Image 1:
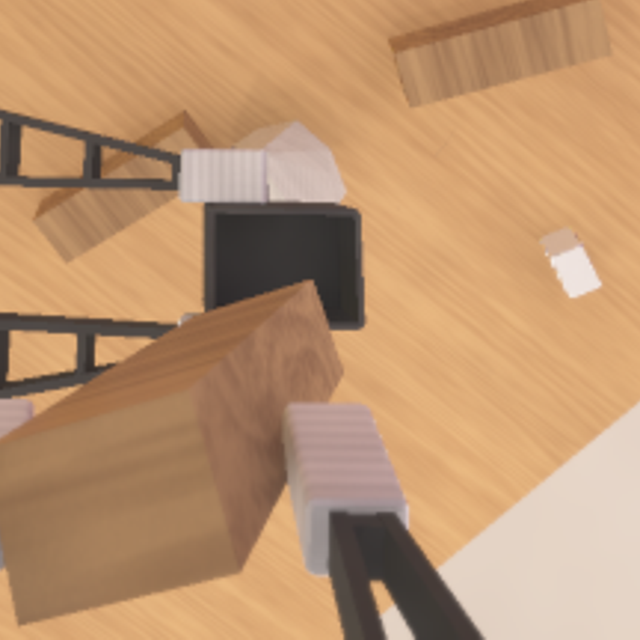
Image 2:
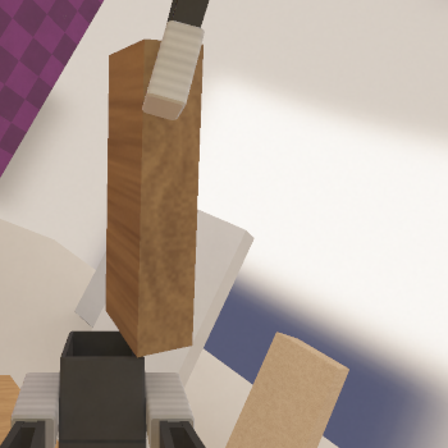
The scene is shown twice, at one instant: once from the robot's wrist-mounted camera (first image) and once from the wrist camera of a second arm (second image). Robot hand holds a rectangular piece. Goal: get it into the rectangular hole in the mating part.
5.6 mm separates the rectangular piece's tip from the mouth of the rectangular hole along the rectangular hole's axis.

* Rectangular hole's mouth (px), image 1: (285, 267)
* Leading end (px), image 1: (266, 343)
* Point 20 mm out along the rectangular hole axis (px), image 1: (301, 281)
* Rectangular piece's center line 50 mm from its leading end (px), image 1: (191, 419)
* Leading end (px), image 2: (145, 326)
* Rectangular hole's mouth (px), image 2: (102, 342)
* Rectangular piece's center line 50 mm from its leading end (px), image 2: (149, 162)
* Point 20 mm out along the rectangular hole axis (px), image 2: (102, 275)
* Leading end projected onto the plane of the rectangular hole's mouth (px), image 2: (145, 346)
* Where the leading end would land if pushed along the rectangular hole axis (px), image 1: (263, 337)
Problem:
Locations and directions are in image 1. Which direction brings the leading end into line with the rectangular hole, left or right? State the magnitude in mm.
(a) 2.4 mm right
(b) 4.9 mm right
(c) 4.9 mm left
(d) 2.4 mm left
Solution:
b
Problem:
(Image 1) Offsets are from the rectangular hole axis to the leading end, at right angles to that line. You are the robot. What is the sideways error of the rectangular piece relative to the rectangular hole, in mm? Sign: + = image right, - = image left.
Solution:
-4.9 mm
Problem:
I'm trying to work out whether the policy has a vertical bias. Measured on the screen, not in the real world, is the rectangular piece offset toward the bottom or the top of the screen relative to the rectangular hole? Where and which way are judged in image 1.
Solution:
Bottom
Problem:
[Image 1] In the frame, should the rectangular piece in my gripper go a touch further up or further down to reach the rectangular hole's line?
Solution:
up
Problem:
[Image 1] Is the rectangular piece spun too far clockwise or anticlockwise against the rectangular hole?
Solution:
anticlockwise
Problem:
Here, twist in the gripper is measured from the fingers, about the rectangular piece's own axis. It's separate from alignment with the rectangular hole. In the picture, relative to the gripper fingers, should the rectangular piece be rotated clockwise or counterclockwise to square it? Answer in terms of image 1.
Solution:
It should be rotated clockwise.
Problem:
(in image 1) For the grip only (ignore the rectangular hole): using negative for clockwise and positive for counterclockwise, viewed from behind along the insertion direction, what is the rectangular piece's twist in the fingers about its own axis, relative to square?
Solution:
19°
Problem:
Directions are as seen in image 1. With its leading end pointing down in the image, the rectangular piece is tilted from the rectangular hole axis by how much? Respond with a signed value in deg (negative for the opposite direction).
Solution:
0
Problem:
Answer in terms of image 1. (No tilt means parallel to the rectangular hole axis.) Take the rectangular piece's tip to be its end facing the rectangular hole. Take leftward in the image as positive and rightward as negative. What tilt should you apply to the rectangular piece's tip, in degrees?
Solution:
19°
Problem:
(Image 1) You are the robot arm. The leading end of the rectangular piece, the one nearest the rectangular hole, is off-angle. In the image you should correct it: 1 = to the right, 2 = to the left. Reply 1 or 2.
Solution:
2
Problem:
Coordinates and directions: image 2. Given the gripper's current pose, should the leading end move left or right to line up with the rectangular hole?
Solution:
Left
